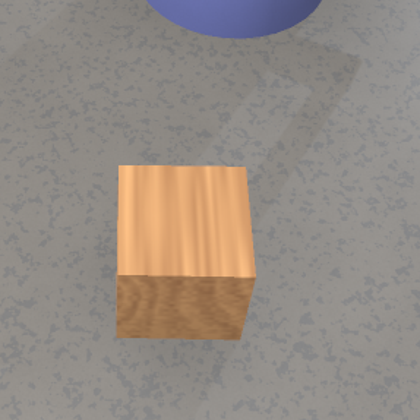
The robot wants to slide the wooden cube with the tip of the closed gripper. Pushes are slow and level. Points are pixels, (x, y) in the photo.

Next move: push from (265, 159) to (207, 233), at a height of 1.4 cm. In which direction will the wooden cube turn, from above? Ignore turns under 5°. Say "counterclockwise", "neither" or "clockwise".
clockwise
